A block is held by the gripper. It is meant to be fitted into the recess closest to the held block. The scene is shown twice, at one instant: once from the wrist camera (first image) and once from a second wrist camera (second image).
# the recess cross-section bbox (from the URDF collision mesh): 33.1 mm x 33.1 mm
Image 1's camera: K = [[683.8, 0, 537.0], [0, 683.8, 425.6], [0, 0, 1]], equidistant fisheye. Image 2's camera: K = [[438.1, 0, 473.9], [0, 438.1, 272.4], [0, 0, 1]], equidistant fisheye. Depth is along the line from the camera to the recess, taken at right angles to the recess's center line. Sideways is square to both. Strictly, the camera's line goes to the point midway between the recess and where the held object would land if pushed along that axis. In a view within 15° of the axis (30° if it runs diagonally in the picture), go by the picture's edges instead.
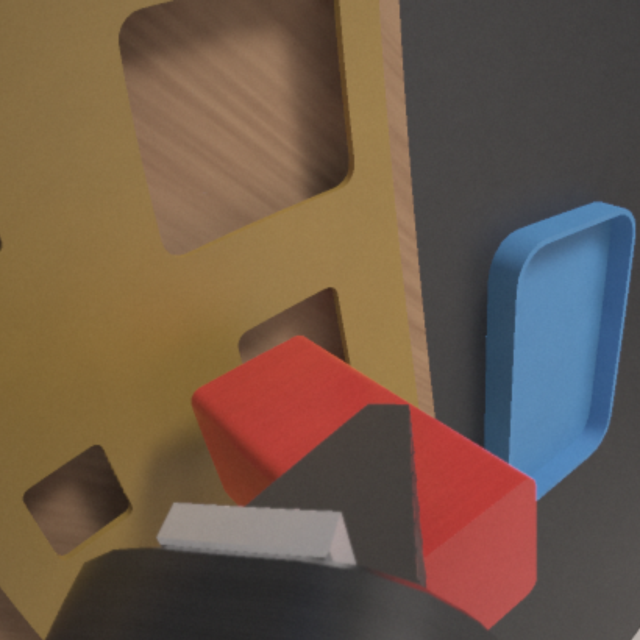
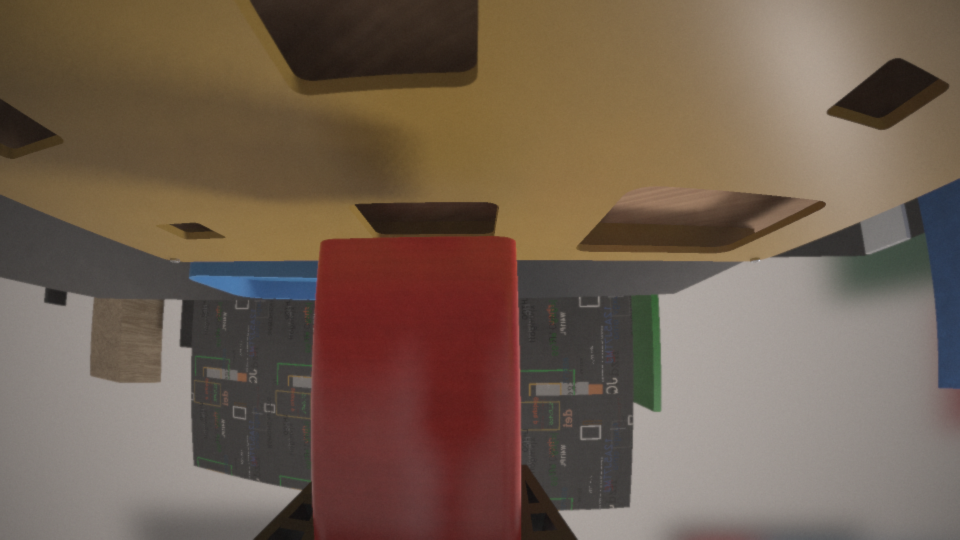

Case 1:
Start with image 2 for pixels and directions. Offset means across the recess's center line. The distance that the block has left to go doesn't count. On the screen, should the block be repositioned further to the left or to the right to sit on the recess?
It should be repositioned further to the right.
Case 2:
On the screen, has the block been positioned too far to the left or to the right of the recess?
It has been positioned too far to the left.
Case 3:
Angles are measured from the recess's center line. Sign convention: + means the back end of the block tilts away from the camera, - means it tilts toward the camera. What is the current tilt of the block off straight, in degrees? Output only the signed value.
-4
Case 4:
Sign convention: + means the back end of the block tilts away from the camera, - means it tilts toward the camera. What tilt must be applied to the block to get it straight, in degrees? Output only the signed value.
+4
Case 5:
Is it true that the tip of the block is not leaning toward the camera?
Yes
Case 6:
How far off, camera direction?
21.6 mm too close to the camera.
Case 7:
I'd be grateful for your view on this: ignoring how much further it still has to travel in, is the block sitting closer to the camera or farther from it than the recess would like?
closer
